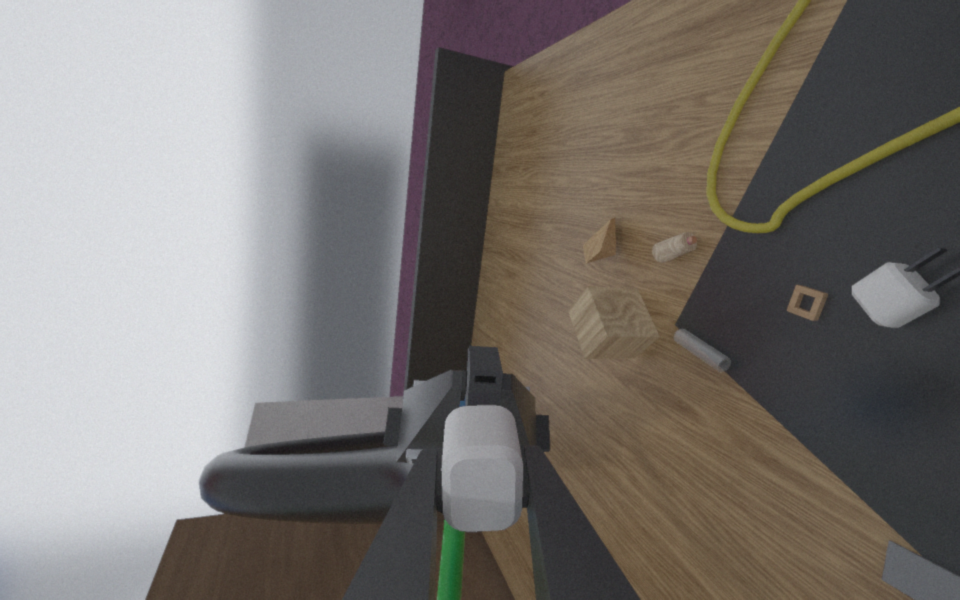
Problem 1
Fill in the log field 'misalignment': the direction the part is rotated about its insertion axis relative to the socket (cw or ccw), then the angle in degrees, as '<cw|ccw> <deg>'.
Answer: ccw 5.0

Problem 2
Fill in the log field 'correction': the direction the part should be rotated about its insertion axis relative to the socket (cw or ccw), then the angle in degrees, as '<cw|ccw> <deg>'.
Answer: cw 5.0

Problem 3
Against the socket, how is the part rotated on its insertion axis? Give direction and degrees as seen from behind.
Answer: Anticlockwise 5.0°

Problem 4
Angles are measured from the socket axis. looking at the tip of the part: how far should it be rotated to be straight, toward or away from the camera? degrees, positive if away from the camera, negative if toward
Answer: +2.2°

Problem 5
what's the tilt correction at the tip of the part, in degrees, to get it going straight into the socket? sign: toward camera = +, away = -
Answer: -2.2°

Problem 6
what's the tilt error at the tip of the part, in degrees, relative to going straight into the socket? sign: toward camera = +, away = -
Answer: +2.2°

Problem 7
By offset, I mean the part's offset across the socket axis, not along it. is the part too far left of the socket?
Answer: yes

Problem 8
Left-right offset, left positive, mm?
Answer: 2.4 mm

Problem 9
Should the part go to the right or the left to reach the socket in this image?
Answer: The right

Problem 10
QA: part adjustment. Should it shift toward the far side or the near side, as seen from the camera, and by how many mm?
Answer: Near side, 2.0 mm

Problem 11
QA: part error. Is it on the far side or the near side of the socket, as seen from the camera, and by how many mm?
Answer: Far side, 2.0 mm

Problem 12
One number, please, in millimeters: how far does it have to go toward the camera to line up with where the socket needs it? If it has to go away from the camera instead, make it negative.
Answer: +2.0 mm
